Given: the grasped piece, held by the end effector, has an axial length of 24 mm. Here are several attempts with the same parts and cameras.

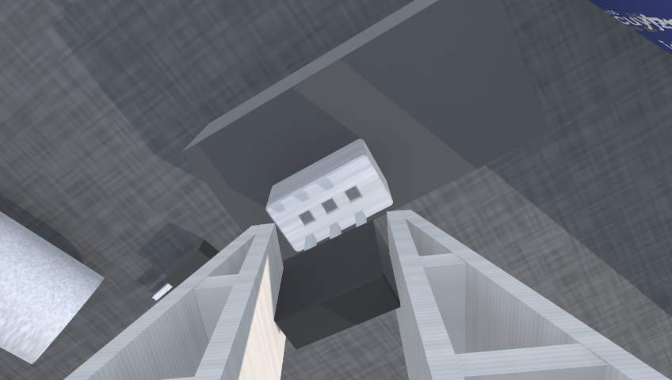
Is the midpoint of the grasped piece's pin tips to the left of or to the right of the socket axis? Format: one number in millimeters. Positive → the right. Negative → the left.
1.1
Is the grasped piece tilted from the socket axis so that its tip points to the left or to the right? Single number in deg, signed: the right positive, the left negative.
0
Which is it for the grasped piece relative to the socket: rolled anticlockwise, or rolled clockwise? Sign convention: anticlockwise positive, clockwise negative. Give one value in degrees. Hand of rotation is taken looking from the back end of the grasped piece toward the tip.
-2
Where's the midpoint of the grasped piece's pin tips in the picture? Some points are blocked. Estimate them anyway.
(335, 226)
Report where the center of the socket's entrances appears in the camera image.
(329, 206)
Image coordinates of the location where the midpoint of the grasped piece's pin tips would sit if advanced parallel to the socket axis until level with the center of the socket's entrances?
(335, 216)

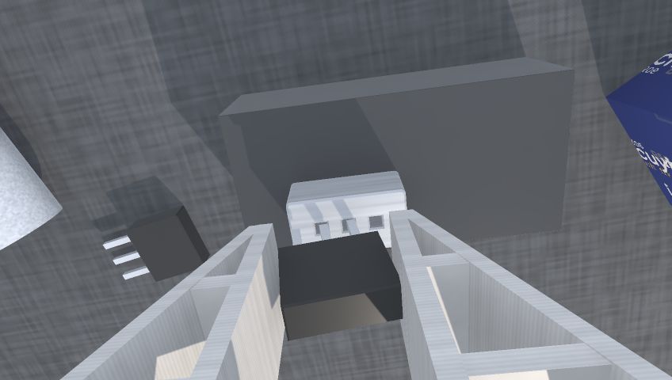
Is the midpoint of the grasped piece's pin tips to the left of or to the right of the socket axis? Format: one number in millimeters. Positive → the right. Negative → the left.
-4.6
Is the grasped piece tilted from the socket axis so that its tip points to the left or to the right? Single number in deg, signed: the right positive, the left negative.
-8
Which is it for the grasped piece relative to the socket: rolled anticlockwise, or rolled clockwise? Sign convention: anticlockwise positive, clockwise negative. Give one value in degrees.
-1
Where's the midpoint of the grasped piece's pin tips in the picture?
(323, 227)
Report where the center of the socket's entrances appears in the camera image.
(348, 225)
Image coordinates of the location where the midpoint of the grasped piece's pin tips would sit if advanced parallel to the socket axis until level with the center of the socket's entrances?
(323, 225)

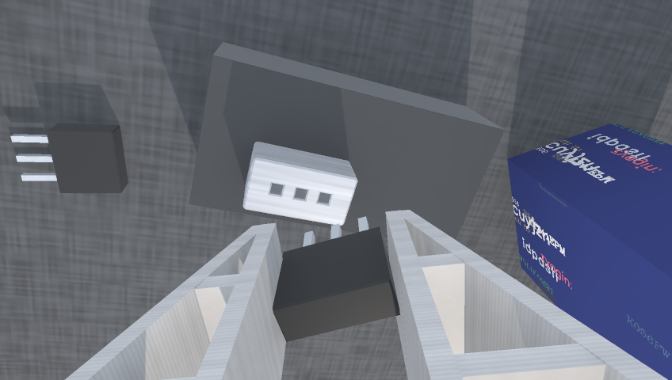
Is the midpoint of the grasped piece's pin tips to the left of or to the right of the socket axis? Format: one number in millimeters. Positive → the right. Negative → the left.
5.3
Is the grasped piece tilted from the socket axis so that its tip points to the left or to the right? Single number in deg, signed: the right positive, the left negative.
8
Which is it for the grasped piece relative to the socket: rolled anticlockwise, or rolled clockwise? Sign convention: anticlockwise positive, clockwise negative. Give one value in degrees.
32
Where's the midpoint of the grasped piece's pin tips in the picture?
(336, 228)
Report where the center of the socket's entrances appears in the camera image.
(300, 194)
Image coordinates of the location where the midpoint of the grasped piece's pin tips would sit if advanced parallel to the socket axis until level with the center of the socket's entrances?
(328, 198)

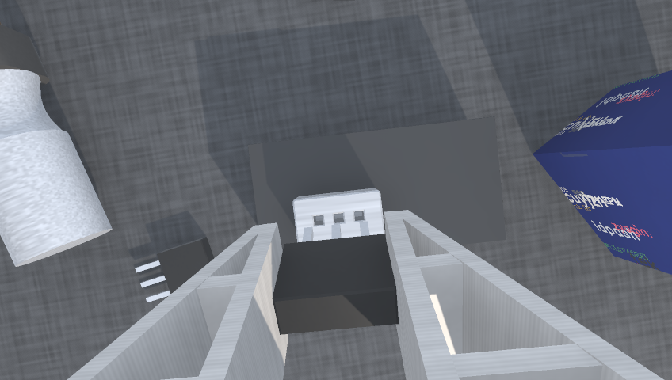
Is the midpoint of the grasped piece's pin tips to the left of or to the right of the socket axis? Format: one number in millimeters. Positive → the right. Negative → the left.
-0.5
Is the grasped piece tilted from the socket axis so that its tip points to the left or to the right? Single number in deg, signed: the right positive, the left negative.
0
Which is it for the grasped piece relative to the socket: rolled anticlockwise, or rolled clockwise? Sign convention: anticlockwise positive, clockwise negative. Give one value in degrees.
0
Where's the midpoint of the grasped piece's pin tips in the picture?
(336, 228)
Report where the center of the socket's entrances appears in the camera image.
(338, 218)
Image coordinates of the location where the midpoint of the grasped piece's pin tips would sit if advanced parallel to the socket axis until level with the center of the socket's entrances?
(336, 212)

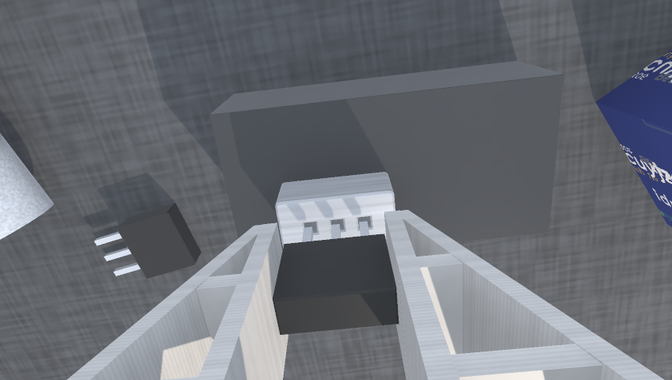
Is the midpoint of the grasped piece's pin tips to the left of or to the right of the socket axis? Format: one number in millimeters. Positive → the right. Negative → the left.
-0.3
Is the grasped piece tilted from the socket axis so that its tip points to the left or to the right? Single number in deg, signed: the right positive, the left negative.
0
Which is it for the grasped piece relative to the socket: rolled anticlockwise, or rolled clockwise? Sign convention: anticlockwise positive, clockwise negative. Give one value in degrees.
0
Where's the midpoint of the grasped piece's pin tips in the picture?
(335, 228)
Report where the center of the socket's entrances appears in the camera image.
(337, 225)
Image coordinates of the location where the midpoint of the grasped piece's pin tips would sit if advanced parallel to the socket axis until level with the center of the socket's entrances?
(335, 224)

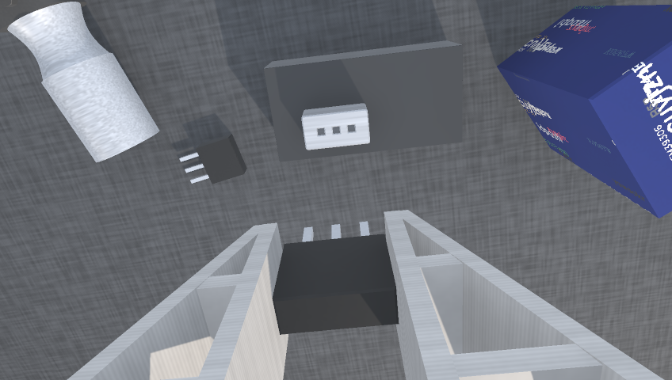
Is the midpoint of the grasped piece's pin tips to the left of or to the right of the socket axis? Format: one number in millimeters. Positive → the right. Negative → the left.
0.0
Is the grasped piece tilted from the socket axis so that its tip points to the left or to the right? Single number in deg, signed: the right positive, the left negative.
0
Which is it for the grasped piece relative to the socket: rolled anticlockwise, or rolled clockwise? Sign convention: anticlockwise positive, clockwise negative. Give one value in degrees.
0
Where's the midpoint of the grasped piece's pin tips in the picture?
(336, 228)
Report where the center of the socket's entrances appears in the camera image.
(336, 130)
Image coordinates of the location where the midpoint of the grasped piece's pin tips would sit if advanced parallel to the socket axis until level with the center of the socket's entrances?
(336, 130)

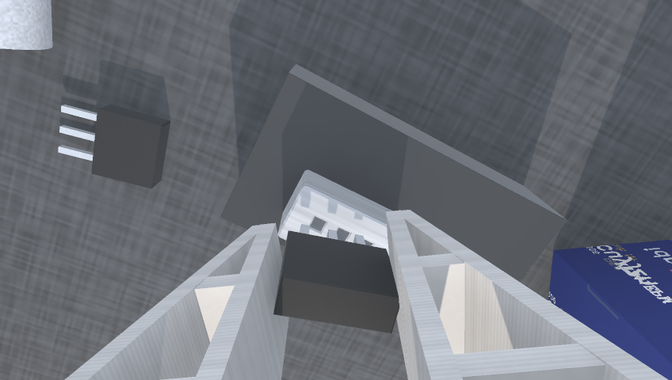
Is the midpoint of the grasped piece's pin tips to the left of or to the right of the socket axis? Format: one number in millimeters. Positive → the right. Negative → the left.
-1.9
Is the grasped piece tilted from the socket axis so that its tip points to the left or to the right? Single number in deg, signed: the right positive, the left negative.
-2
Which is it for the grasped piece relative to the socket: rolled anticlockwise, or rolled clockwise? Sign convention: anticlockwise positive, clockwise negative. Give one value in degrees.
15
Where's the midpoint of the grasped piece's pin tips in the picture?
(331, 233)
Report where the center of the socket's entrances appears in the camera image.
(341, 235)
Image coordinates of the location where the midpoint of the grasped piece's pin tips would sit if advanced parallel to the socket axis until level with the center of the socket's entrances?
(331, 228)

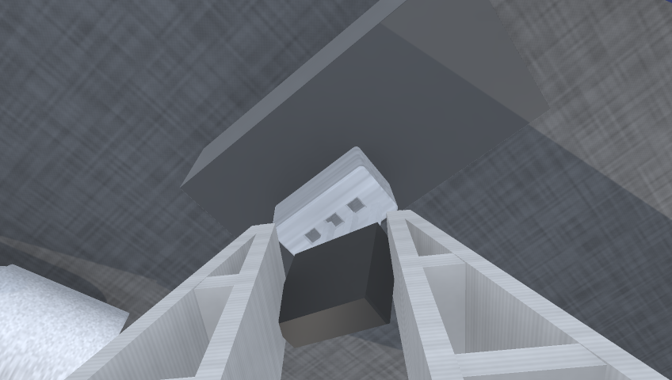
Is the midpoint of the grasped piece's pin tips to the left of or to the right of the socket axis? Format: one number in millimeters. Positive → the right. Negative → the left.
3.5
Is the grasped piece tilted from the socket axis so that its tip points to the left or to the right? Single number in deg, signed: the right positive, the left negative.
15
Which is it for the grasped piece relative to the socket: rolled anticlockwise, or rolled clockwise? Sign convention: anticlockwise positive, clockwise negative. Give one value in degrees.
-5
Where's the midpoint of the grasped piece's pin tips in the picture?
(353, 216)
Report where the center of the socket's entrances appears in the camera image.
(334, 221)
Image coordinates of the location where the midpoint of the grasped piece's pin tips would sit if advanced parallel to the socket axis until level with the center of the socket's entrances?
(352, 210)
